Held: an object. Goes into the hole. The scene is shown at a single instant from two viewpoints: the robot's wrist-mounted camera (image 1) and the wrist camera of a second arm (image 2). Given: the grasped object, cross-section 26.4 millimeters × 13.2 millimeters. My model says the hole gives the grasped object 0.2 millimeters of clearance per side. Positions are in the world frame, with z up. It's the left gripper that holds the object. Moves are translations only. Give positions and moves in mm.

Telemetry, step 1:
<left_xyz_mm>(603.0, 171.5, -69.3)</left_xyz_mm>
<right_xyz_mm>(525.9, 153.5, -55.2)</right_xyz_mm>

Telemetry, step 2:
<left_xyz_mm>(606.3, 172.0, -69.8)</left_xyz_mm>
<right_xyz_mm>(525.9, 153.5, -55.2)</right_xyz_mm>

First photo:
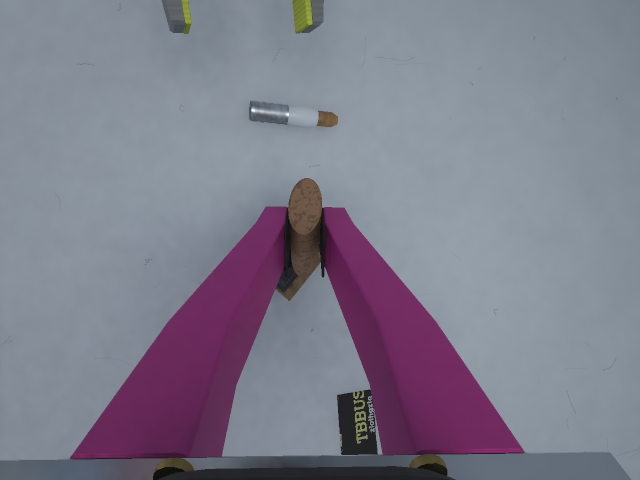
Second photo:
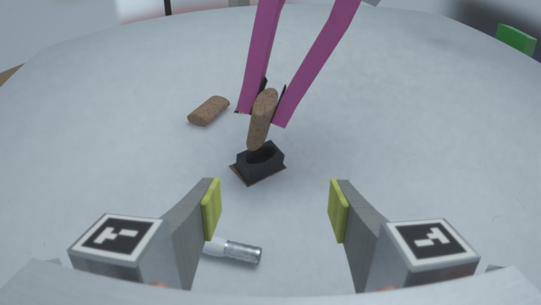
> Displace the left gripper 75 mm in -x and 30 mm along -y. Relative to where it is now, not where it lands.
(-75.0, -30.0, 0.0)
